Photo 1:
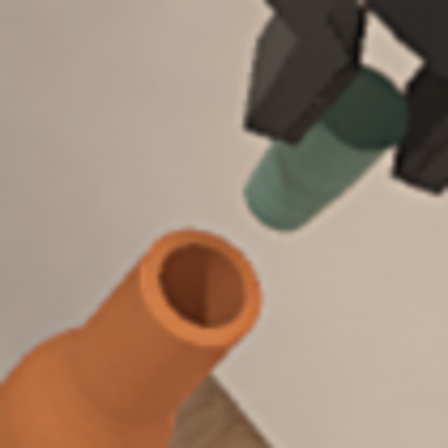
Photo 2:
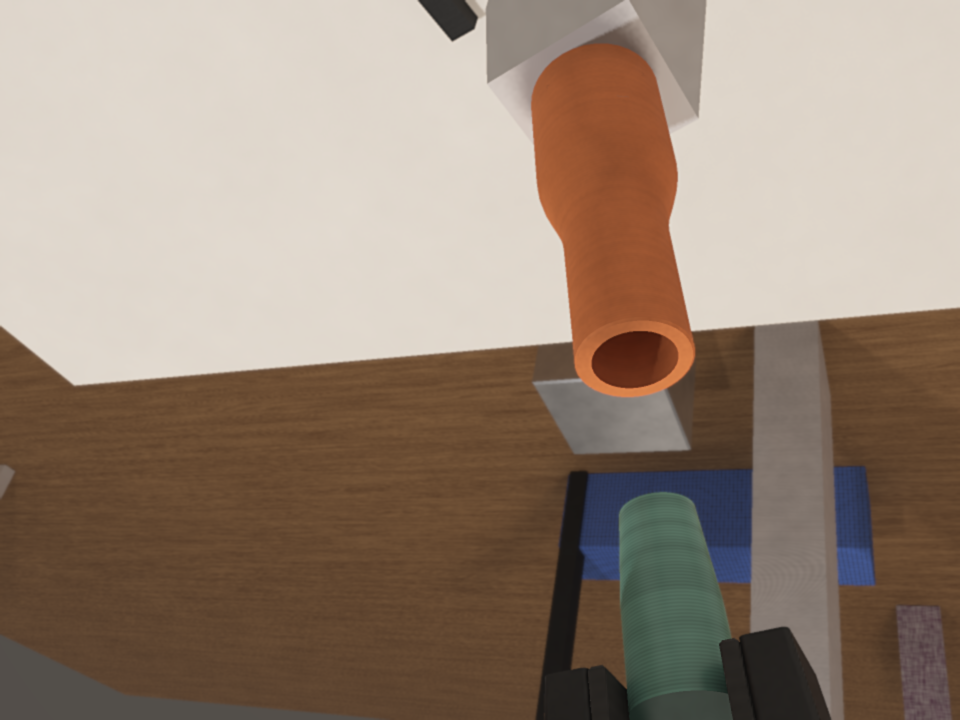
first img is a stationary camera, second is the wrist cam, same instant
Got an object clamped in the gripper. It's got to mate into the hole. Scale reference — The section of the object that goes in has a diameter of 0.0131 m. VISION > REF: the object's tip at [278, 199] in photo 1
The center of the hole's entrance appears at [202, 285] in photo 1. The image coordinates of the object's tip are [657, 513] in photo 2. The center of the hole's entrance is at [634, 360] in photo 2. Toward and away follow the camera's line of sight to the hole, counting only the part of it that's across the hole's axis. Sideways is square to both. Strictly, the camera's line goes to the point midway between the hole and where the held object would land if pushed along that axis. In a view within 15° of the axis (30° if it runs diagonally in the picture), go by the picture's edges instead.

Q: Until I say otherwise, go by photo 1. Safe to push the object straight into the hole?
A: Yes. It's lined up and straight, so push it straight in.
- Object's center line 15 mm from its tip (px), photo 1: [322, 149]
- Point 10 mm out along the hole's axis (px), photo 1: [229, 255]
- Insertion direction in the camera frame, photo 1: [-0.25, 0.42, 0.87]
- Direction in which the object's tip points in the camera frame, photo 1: [-0.25, 0.42, 0.87]
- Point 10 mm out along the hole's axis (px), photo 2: [642, 409]
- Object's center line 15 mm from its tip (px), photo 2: [672, 614]
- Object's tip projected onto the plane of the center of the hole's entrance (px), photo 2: [633, 361]
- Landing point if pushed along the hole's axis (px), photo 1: [201, 285]
